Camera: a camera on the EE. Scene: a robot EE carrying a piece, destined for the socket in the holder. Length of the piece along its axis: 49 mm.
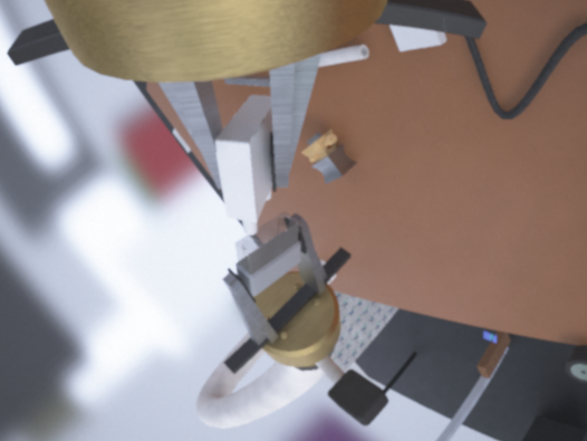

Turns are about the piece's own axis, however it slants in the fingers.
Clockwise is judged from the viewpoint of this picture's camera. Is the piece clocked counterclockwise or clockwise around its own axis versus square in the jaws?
clockwise

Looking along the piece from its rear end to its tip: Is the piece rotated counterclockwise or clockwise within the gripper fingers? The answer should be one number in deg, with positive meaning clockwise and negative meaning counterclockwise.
14
